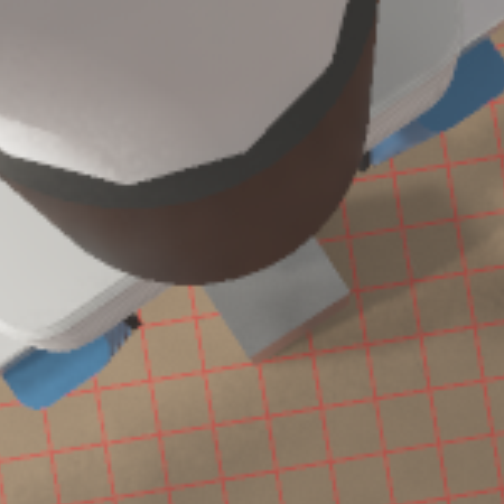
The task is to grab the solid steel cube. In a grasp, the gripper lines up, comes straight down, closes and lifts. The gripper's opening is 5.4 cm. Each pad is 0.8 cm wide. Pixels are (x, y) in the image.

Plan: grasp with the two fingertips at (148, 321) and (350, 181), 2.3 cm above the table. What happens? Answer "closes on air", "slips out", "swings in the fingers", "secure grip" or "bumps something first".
secure grip
